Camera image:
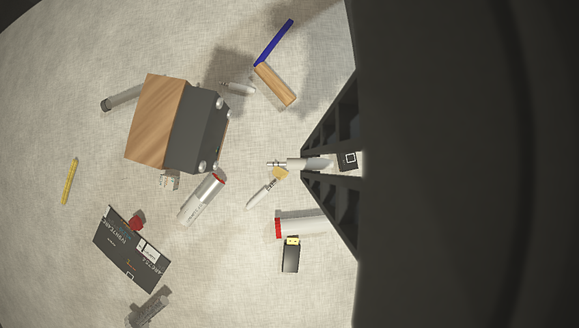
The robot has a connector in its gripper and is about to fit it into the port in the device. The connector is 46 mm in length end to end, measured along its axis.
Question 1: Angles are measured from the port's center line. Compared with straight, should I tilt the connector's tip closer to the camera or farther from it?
Closer to the camera.
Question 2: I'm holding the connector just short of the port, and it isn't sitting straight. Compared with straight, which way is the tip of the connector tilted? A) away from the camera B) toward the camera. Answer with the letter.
A
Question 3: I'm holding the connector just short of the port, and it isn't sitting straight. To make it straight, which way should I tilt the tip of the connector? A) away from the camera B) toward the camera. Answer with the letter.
B
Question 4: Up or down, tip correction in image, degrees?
Up 15°
